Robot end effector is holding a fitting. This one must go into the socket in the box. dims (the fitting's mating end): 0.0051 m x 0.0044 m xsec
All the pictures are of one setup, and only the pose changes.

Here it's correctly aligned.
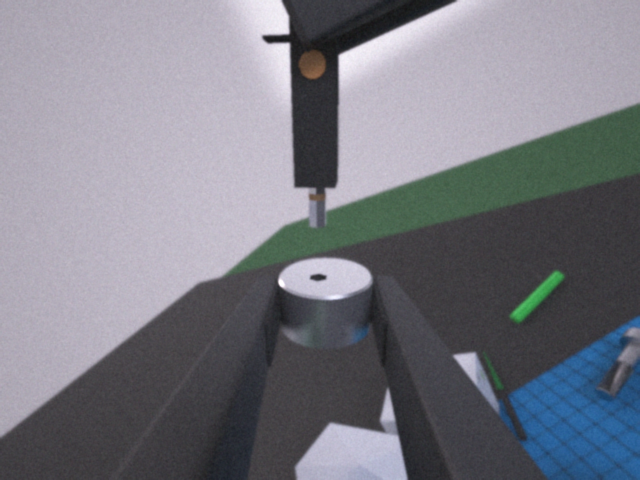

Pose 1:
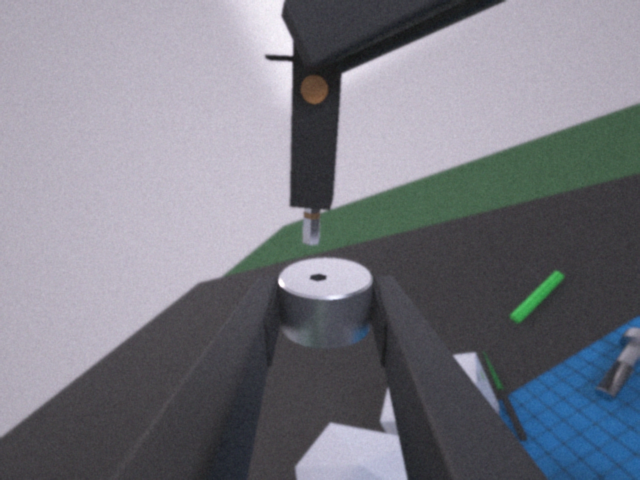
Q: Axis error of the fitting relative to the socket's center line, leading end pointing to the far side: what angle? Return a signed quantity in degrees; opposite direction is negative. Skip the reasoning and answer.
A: 3.4

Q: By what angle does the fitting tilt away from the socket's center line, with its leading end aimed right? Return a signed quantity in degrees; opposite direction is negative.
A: -3.4

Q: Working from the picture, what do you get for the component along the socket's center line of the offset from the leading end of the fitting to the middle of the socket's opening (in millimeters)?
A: 11.1 mm

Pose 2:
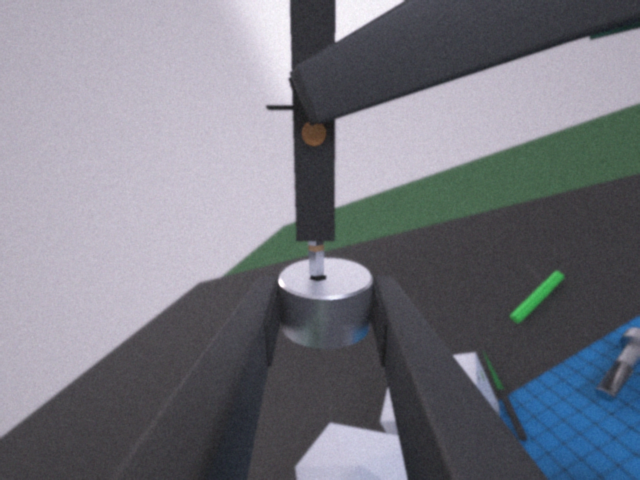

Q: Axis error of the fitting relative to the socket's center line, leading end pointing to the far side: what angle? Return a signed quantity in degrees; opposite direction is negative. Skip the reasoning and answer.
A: -2.6

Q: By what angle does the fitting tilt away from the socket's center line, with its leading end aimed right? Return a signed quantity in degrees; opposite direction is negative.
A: -0.1

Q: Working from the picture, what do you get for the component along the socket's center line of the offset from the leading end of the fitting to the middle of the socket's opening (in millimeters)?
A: 0.8 mm

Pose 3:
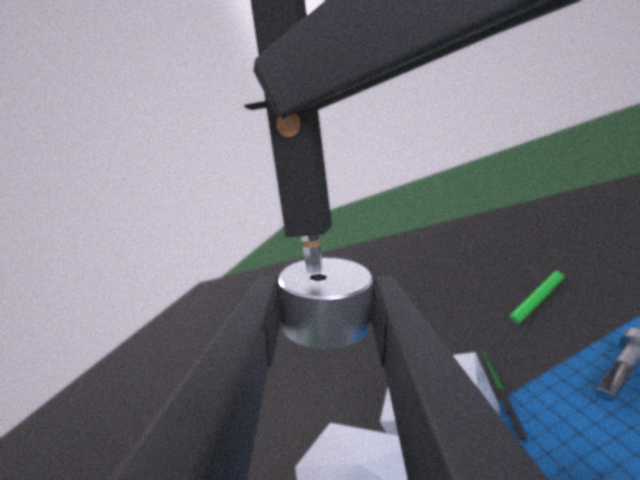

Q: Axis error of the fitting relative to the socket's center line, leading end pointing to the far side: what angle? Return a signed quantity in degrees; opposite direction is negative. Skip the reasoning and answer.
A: -6.9

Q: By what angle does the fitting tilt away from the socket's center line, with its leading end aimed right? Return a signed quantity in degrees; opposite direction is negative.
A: 6.5

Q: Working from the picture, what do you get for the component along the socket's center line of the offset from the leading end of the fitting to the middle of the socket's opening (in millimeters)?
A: 3.2 mm

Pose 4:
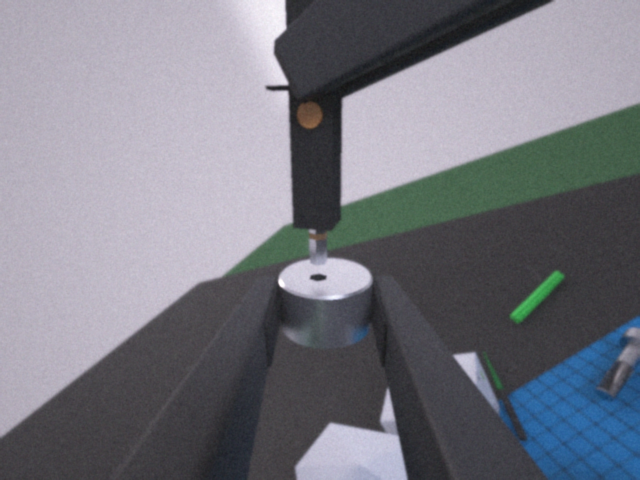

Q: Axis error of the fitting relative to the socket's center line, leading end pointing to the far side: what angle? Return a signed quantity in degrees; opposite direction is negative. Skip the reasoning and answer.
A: 0.0

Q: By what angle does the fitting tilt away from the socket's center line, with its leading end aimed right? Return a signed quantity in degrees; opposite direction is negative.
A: 0.0

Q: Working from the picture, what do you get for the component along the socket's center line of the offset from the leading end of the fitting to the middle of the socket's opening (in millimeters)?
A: 5.3 mm
